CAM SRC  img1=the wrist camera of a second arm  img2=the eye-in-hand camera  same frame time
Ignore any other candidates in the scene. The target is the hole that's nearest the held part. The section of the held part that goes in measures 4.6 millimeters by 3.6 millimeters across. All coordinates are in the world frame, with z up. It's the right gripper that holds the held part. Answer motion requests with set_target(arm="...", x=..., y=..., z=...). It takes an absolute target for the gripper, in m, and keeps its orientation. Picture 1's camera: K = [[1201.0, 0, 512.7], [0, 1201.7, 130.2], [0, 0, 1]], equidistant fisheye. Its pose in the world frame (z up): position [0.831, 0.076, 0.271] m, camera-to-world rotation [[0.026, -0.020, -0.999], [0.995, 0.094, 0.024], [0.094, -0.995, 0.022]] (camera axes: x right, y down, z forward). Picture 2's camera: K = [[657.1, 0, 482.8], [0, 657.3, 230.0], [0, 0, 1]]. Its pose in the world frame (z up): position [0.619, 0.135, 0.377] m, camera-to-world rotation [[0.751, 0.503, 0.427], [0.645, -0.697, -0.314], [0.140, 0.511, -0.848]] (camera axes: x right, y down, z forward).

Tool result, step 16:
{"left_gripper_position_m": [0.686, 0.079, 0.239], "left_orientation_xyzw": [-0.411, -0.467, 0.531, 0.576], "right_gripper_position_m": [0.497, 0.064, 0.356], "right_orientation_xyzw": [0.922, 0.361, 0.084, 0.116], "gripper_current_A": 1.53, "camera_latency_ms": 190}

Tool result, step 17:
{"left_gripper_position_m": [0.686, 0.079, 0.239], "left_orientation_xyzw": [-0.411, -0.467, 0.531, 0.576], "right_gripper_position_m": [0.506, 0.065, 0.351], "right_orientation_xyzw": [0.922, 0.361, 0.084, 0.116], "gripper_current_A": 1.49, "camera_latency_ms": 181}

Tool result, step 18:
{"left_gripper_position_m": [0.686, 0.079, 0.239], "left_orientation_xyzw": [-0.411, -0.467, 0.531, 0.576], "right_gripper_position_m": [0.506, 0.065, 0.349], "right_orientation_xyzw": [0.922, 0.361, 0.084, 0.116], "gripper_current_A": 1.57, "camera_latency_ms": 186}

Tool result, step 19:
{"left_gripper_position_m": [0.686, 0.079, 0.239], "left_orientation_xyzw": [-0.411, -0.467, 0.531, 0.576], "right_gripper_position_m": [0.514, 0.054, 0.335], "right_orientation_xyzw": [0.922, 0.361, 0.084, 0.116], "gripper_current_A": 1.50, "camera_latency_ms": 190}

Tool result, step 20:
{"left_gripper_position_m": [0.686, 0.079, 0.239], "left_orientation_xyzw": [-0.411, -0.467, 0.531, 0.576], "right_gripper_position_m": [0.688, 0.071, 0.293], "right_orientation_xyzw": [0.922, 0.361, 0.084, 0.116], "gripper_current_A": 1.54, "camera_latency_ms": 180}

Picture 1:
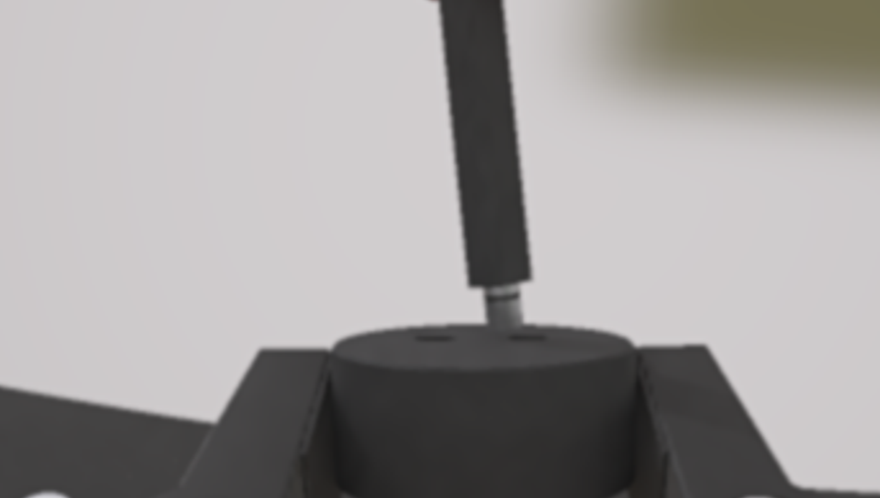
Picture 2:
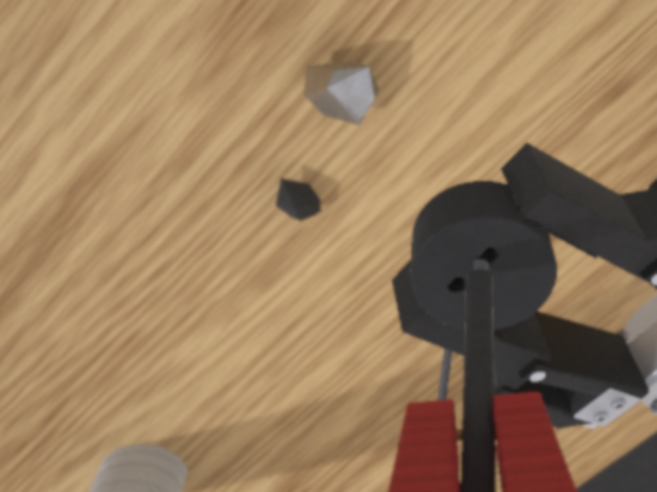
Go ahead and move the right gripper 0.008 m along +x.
set_target(arm="right", x=0.696, y=0.071, z=0.293)

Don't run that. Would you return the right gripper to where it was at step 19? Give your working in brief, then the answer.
Now at [0.688, 0.071, 0.293]
Move by [-0.174, -0.017, 0.042]
x: 0.688 - 0.174 = 0.514
y: 0.071 - 0.017 = 0.054
z: 0.293 + 0.042 = 0.335
Answer: set_target(arm="right", x=0.514, y=0.054, z=0.335)
